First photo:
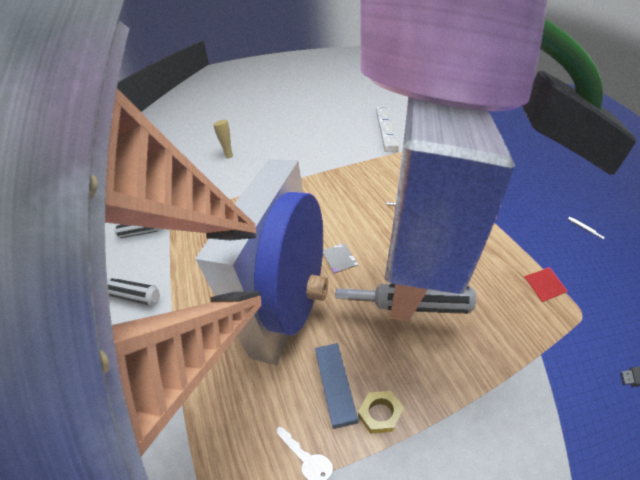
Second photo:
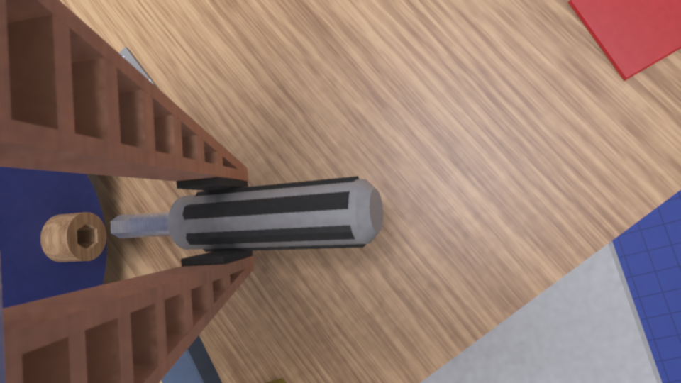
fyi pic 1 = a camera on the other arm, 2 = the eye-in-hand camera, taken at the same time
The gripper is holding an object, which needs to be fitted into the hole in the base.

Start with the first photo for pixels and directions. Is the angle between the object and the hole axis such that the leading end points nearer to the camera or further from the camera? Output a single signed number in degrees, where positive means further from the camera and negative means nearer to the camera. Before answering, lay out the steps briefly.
If it were straight, the object would be seen about 79° from end-on
It's seen about 73° from end-on
Its back end leans 79 - 73 = 6° nearer to the camera, so its leading end points further from the camera
=> 6
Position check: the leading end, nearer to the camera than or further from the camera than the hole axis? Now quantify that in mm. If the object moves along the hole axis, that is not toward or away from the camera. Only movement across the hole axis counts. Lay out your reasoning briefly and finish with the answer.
The first photo: leading end at (336, 293), hole at (325, 289)
The second photo: leading end at (118, 226), hole at (87, 236)
Let g be the gap along the axis, d the offset away from the first photo's camera, and s the offset downward in the first photo
s ≈ 2.0 mm
In the first photo it looks 9.1 mm out along the axis: 0.97 g + 0.22 d = 9.1
In the second photo it looks -2.9 mm across the axis (down is positive): -0.62 d + 0.79 s = -2.9
Solving: g = 7.7 mm, d = 7.2 mm
=> Further, 7.2 mm
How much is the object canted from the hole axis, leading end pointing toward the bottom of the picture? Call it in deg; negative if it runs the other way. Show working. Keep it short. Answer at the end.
Leading end at (336, 293)
50 mm back along its center line: (402, 297)
If it were straight, that would be at (401, 302)
The difference has a component of 5.3 px toward the top of the picture
At about 1.36 px/mm, that's 5.3 / 1.36 = 3.9 mm
Its back end leans asin(3.9 / 50) = 4° that way, so its leading end points toward the bottom of the picture
=> 4
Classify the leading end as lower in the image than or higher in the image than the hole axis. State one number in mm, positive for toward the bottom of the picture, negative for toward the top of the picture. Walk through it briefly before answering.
Leading end at (336, 293), hole at (325, 289)
Gap along the axis ≈ 7.6 mm
Pushed straight in, it lands at (326, 292)
Its miss has a component of 2.6 px toward the bottom of the picture
Scale that way ≈ 1.32 px/mm
Offset = 2.6 / 1.32 = 2.0 mm
=> 2.0
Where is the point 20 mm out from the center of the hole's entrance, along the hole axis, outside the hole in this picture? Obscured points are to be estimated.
(351, 293)
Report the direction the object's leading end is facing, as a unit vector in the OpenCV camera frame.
[-0.94, -0.02, 0.35]
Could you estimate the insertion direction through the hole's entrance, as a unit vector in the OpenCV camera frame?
[-0.96, -0.12, 0.25]
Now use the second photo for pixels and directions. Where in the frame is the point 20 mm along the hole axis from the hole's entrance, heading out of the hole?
(133, 233)
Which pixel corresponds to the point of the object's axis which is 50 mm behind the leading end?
(225, 220)
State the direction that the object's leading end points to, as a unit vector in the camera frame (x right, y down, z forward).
[-0.92, 0.07, 0.39]
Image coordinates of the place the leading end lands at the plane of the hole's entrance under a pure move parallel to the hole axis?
(101, 228)
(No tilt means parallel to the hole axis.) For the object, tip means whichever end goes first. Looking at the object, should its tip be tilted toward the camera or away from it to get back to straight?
toward
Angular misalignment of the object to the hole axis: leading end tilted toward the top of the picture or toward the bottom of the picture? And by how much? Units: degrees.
0 deg
